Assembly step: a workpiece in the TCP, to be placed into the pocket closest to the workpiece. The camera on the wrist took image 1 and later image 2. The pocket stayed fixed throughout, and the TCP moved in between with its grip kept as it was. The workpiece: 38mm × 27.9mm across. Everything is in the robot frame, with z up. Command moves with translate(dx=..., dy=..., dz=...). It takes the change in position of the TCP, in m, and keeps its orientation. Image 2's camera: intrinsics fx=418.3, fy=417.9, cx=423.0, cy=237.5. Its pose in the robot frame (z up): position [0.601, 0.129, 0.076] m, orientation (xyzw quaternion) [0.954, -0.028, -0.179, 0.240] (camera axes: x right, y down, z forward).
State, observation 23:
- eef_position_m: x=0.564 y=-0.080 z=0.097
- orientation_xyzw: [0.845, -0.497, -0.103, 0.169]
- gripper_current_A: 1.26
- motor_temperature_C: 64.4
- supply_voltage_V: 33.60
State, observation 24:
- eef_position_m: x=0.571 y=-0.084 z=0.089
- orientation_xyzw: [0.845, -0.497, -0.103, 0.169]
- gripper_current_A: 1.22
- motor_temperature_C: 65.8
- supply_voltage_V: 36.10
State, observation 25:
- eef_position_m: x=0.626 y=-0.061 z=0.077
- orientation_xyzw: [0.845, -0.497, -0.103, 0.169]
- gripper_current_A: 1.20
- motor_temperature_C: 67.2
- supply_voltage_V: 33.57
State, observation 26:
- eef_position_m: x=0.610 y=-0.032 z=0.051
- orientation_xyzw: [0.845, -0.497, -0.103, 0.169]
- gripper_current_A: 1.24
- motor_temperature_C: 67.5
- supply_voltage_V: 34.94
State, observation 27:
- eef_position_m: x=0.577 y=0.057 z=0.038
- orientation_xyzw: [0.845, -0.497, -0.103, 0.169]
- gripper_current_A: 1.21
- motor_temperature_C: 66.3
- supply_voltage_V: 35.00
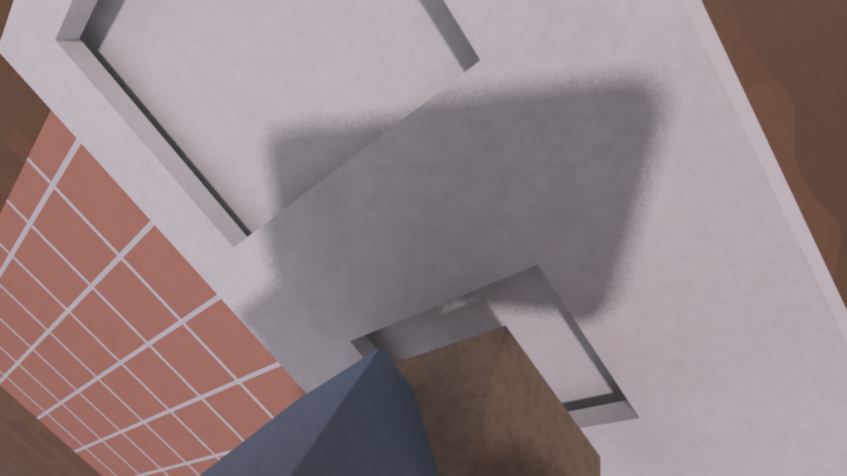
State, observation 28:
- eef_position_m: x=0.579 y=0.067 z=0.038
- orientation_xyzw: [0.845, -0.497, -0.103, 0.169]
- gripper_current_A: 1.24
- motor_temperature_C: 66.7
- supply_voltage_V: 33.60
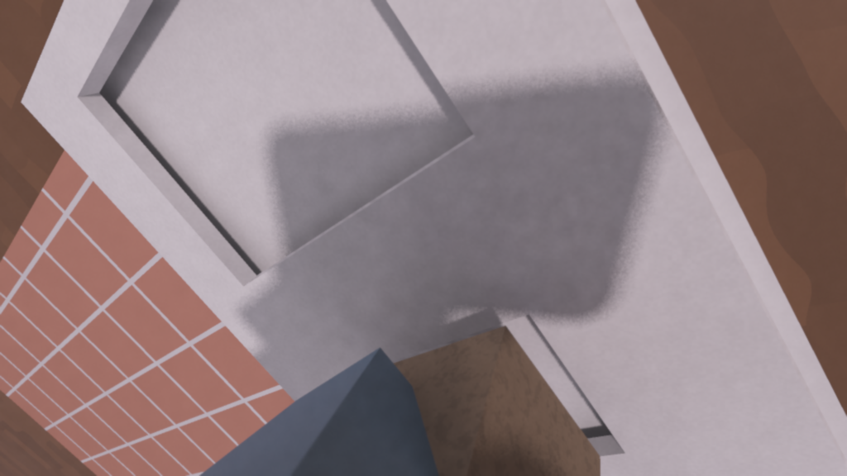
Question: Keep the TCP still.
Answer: translate(dx=0.000, dy=0.000, dz=0.000)
